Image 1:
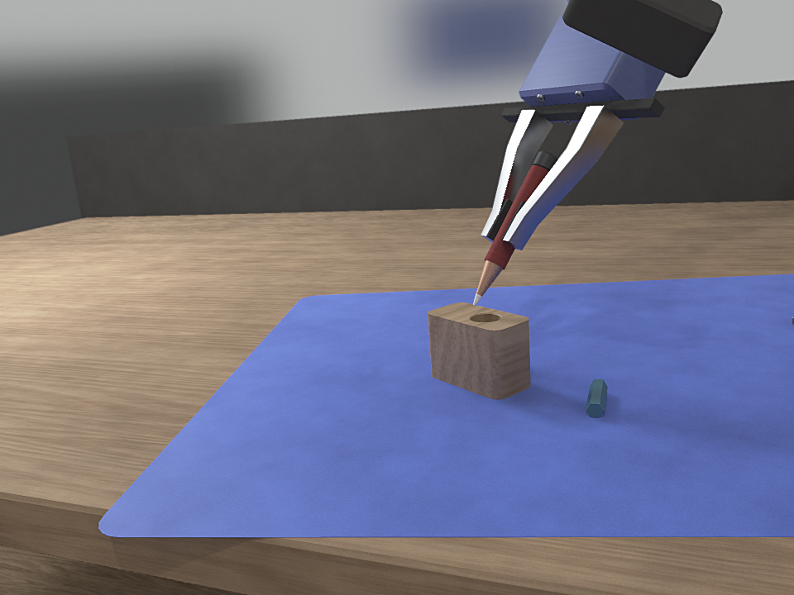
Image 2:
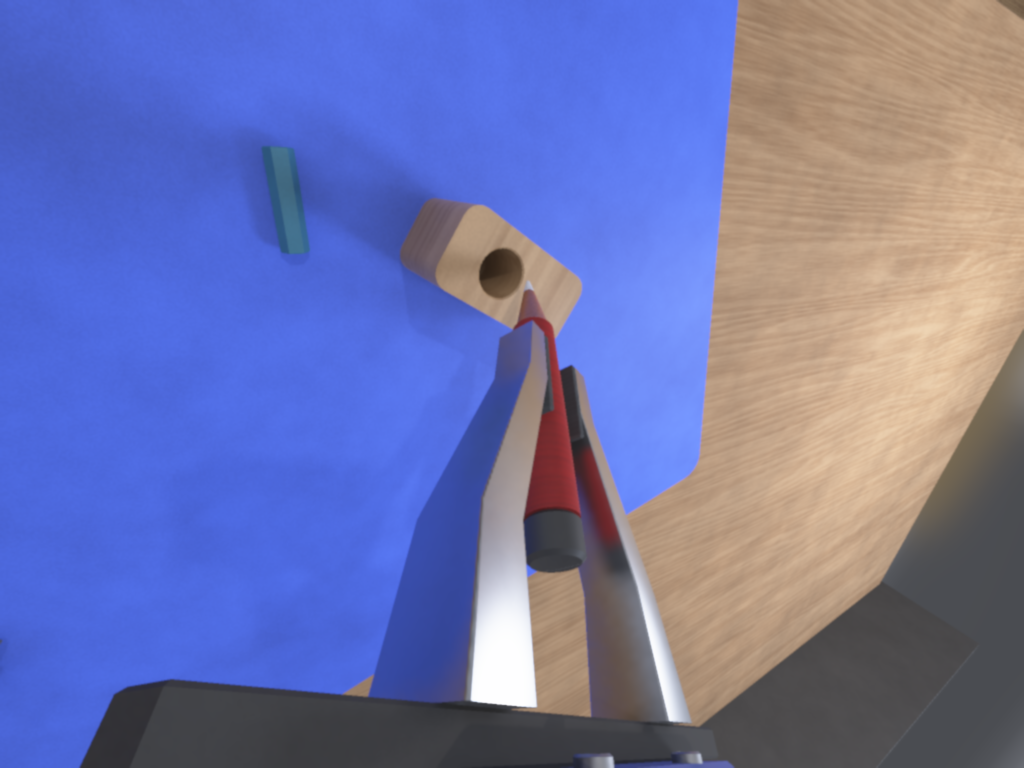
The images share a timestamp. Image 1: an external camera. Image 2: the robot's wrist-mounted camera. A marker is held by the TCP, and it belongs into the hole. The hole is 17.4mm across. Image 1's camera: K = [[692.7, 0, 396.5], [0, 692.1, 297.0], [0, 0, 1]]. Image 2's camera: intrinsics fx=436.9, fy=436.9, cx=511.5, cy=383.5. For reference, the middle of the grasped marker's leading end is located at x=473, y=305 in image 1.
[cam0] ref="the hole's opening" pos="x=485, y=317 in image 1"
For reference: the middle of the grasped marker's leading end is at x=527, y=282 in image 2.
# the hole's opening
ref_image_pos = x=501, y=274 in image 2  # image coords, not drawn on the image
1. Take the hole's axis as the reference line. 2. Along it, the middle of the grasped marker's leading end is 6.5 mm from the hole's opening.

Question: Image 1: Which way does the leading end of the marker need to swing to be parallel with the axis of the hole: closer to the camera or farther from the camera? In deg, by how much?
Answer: farther, 20°
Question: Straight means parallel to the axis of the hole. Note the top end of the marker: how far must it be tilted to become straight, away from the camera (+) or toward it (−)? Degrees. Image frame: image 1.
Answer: -20°
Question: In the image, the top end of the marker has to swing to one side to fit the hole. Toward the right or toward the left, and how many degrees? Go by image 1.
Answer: Toward the left, 29°
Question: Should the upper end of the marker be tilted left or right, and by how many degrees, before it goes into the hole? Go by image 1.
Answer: Left, 29 degrees
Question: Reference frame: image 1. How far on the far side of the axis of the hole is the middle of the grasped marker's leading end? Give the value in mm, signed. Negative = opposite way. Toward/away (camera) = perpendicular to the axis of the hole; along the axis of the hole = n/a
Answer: 3.5
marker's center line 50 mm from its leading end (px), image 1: x=513, y=226
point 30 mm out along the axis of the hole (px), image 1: x=483, y=265
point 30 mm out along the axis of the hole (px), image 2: x=549, y=293
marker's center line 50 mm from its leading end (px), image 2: x=538, y=393
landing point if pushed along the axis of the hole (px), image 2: x=518, y=278
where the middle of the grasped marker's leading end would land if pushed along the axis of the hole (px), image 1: x=474, y=316
